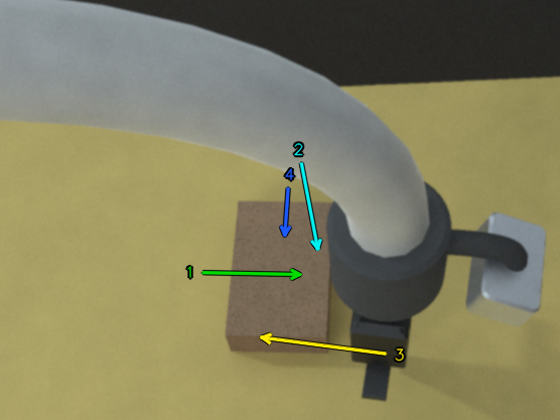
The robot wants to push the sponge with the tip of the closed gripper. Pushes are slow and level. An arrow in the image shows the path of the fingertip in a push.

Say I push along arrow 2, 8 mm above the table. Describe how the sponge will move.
It slides, and turns clockwise by about 15° (seen from above).
